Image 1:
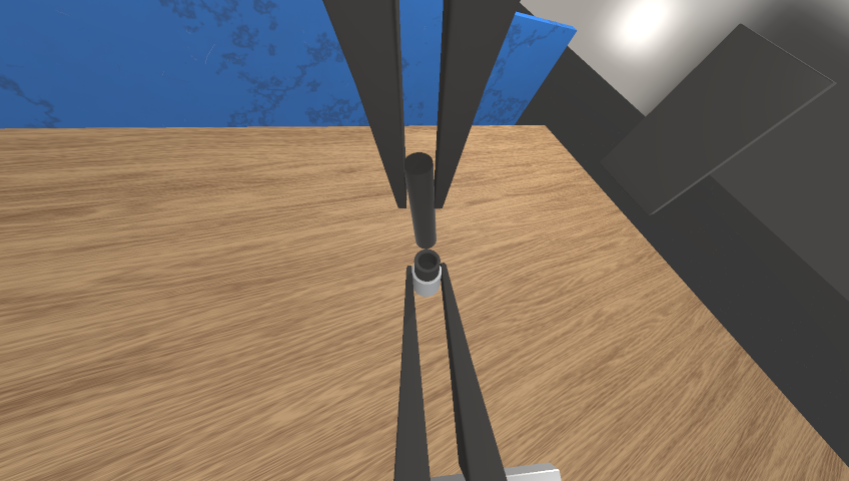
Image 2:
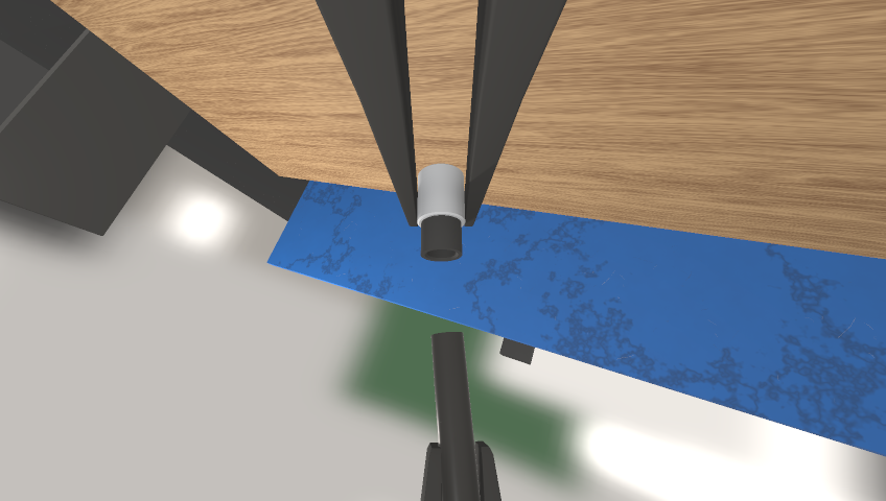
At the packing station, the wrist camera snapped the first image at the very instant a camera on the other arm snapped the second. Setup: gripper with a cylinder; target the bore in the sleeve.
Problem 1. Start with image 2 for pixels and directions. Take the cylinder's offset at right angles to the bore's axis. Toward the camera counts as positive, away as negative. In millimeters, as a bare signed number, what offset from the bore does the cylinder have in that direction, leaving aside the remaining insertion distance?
3
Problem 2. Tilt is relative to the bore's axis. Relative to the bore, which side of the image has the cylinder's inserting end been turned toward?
Left
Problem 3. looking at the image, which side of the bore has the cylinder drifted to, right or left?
right
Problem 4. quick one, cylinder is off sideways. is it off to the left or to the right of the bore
to the right
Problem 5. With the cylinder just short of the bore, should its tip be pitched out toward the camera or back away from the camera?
Out toward the camera
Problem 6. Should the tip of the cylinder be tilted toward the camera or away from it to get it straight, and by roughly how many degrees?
Toward the camera, 2°
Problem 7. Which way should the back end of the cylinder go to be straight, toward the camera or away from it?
Away from the camera, by 2°.
